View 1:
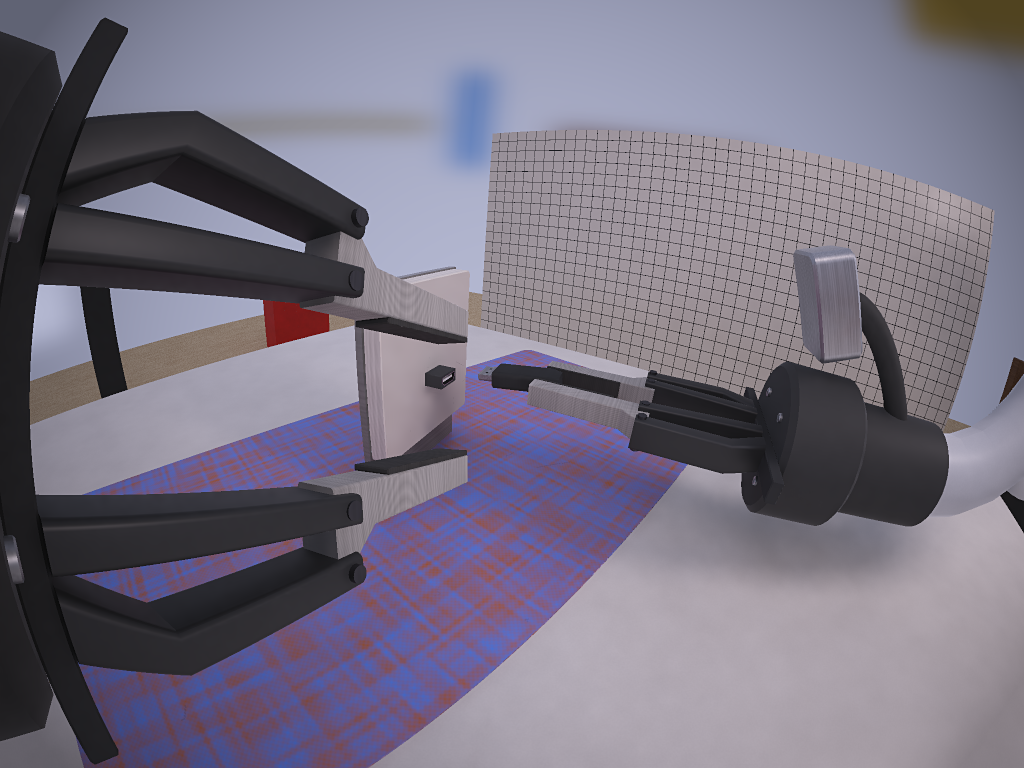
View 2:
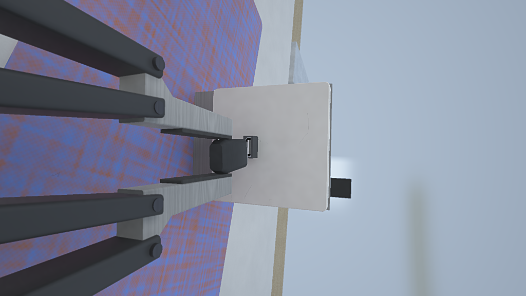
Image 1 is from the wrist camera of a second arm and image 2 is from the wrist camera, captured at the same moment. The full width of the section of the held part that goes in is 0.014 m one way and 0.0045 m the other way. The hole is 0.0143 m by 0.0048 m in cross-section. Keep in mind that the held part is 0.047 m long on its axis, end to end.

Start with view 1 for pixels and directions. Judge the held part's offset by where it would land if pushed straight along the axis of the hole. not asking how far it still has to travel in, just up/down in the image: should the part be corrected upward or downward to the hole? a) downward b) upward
a

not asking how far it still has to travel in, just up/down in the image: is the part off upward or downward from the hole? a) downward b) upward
b

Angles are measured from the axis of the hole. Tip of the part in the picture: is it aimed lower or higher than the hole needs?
lower

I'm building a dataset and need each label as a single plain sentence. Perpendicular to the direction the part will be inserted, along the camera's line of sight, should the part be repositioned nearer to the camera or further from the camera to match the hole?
It should be repositioned nearer to the camera.

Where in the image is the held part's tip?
(482, 373)

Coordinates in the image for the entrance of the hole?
(448, 378)

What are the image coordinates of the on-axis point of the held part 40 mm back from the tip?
(548, 380)

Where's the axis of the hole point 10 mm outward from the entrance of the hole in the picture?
(463, 381)

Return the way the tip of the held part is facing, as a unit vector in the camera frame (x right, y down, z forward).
[-0.95, -0.11, 0.29]

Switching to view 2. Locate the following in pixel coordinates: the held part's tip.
(244, 152)

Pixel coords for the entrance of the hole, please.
(247, 146)

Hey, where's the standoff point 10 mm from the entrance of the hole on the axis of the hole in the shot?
(242, 146)

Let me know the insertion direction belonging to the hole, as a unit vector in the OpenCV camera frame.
[0.34, 0.01, 0.94]

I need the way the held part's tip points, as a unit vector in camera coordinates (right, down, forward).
[0.27, -0.05, 0.96]

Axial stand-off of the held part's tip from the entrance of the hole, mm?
20.3 mm

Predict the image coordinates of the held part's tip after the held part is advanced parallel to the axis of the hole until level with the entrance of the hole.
(254, 152)

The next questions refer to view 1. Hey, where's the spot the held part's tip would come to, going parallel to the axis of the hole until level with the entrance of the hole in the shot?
(451, 367)
